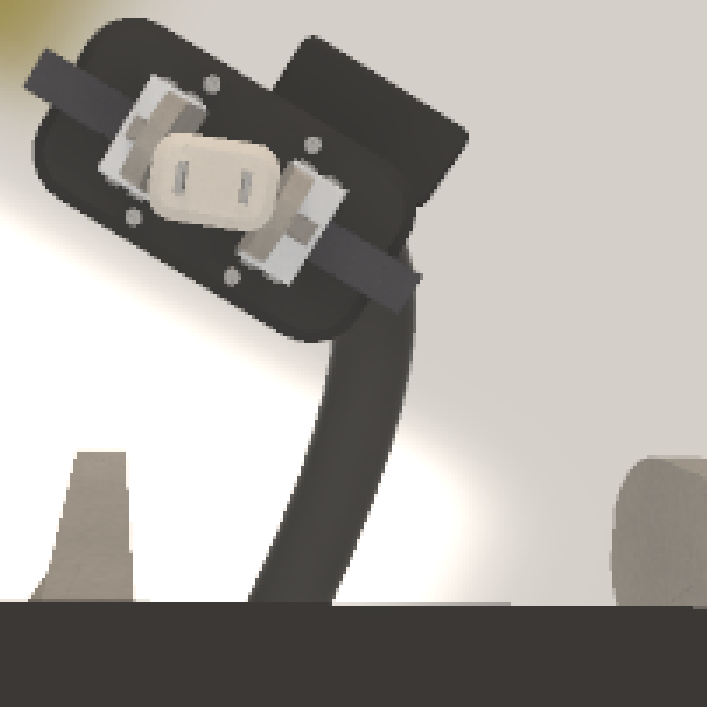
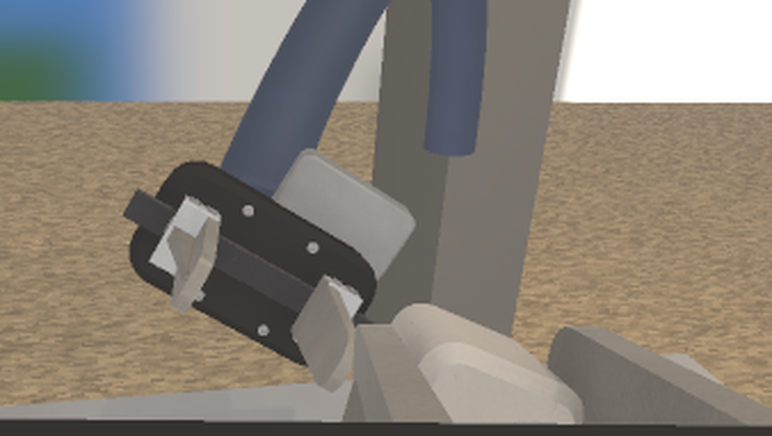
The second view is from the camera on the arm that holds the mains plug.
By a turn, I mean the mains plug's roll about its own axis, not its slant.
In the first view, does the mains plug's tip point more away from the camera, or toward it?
Toward
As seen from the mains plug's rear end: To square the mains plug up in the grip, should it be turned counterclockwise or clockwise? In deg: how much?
22° counterclockwise
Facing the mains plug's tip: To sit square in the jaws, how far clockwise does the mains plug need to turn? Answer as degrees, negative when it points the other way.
22
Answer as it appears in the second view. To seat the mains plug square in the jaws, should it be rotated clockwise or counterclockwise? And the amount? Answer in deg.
22° counterclockwise
